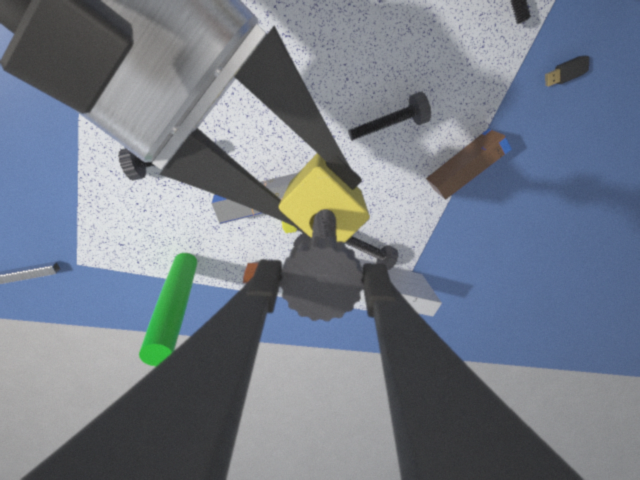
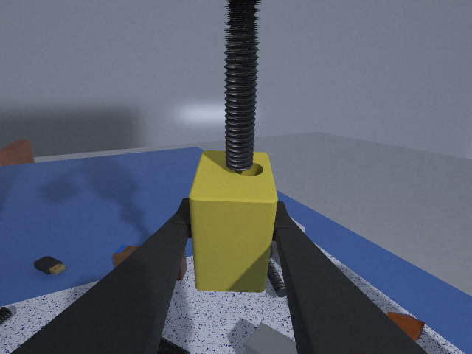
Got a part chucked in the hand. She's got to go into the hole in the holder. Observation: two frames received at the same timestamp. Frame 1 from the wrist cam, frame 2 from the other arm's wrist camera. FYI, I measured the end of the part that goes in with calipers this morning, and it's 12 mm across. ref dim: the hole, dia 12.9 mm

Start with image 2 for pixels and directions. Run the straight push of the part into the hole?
Not yet. Shift the part 4.0 mm right and 0.5 mm away from the camera. Then slide it straight in.

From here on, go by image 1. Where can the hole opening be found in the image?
(320, 223)

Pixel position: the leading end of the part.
(325, 219)

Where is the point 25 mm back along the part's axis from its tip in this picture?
(324, 234)

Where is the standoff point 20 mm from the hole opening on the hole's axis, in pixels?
(319, 237)

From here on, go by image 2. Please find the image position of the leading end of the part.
(239, 164)

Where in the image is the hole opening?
(248, 168)

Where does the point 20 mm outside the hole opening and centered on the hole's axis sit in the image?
(251, 123)

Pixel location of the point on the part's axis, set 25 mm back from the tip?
(240, 106)

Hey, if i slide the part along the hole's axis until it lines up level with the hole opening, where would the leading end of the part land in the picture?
(239, 168)

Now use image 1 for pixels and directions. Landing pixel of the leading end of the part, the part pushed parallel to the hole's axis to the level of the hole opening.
(325, 217)

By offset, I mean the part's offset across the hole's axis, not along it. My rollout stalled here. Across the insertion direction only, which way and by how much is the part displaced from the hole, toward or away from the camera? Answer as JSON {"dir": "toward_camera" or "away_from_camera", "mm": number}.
{"dir": "toward_camera", "mm": 3.3}

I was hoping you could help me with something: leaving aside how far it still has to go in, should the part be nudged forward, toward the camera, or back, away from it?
back

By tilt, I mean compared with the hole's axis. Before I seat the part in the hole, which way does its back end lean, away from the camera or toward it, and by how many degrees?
Toward the camera, by 2.2 degrees.

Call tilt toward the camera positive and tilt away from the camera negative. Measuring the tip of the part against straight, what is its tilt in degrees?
-2.2°
